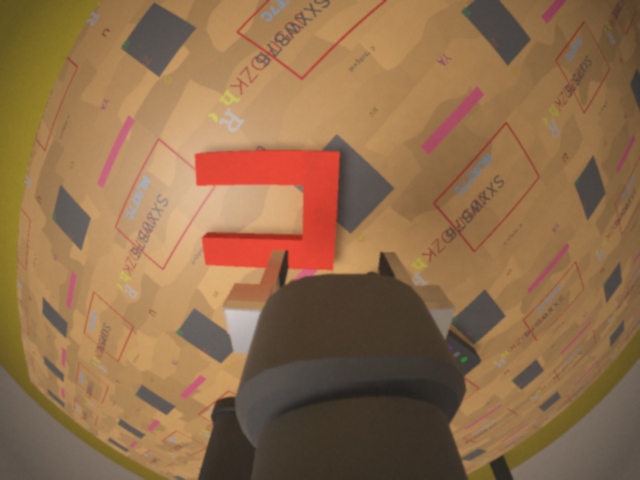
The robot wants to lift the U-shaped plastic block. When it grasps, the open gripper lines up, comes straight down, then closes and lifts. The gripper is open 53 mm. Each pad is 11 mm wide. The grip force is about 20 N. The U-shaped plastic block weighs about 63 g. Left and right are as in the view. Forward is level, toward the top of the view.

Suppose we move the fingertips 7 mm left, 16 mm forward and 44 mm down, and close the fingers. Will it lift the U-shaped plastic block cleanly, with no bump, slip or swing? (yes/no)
yes
